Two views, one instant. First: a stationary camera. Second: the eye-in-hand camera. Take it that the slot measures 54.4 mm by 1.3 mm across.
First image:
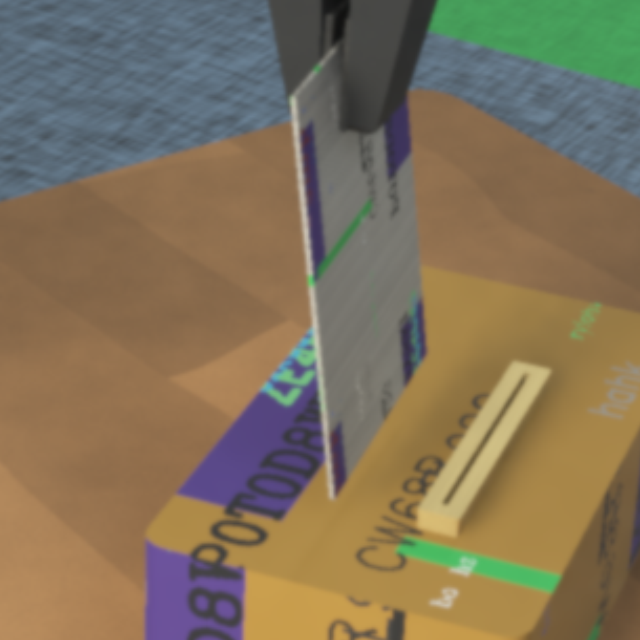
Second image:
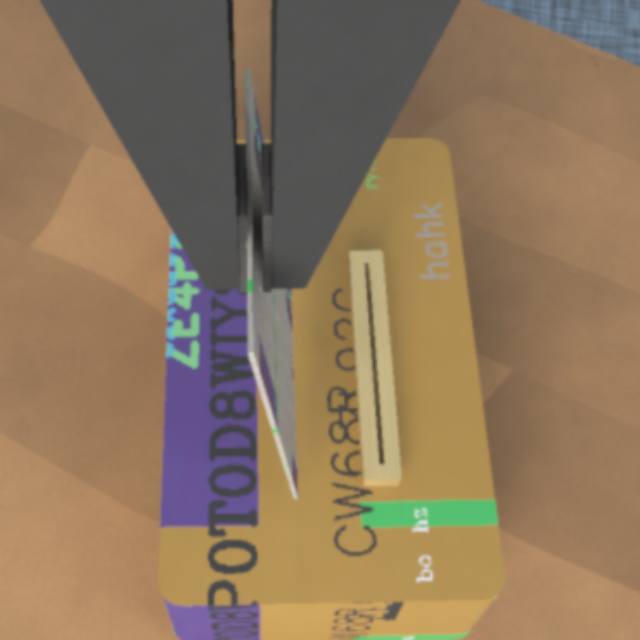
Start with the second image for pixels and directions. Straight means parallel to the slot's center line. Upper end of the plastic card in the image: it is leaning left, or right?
left

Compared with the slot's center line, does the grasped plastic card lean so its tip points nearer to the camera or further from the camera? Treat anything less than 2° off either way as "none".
further

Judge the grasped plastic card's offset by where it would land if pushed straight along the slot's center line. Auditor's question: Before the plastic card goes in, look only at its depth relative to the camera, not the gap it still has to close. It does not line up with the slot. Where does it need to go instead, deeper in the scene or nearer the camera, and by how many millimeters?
Deeper in the scene, 11.4 mm

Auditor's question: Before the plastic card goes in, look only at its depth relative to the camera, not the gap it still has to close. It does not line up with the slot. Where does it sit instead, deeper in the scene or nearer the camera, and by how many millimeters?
Nearer the camera, 11.4 mm

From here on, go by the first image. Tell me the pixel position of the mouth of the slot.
(487, 435)

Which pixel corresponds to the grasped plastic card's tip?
(380, 424)

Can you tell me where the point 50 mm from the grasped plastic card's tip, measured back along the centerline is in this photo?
(361, 204)

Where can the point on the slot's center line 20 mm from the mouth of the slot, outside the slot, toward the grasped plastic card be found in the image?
(495, 349)

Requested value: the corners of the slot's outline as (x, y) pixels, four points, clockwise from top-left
(523, 374), (529, 376), (449, 502), (443, 501)

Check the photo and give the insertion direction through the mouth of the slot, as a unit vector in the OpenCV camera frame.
[-0.06, 0.90, 0.44]

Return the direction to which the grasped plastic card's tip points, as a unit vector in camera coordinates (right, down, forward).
[0.07, 0.88, 0.46]

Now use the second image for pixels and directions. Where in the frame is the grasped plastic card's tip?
(292, 386)

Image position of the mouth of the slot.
(373, 358)

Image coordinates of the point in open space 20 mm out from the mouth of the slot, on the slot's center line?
(381, 318)

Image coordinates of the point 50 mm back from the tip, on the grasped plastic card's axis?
(271, 295)

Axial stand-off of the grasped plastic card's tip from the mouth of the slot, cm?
0.21 cm

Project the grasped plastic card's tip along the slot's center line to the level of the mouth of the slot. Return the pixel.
(292, 390)

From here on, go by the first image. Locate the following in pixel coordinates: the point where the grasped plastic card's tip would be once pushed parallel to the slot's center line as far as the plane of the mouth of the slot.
(380, 433)

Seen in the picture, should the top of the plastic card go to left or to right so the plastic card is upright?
right

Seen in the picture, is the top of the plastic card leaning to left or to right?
left
